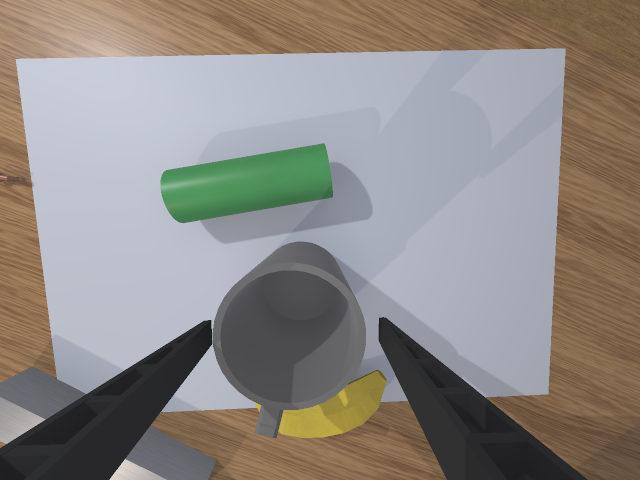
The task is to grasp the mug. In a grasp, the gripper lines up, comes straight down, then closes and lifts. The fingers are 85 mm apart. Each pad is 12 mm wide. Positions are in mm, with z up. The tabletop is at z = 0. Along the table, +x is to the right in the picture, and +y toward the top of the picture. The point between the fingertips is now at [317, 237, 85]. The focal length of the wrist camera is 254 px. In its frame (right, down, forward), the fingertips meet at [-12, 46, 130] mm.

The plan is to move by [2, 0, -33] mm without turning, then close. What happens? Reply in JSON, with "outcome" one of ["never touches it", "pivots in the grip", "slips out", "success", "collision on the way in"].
{"outcome": "success"}

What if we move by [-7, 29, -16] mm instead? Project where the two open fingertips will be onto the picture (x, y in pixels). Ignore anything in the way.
[208, 268] and [359, 266]

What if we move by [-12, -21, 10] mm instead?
[179, 385] and [359, 381]
